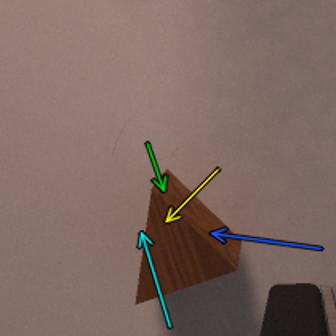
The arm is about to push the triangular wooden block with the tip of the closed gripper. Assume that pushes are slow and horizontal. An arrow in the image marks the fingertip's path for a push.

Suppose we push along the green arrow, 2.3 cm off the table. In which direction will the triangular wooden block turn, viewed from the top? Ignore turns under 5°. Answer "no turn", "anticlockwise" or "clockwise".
no turn
